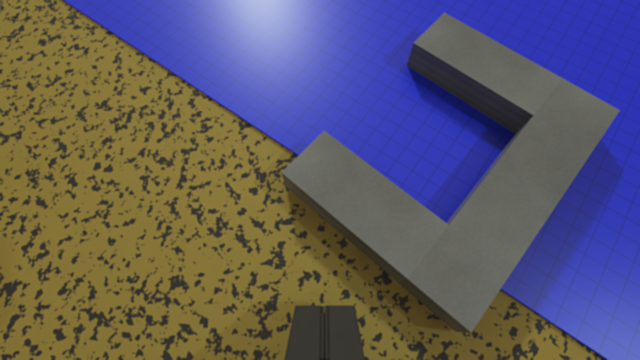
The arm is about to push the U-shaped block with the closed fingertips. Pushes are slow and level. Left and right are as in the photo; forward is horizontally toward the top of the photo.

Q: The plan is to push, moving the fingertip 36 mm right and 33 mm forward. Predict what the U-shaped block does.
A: It slides along with almost no turn.

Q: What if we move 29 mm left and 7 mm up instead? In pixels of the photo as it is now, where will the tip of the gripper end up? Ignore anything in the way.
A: (242, 330)

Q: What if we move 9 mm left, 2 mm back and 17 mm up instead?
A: (297, 338)

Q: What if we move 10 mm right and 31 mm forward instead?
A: (349, 248)
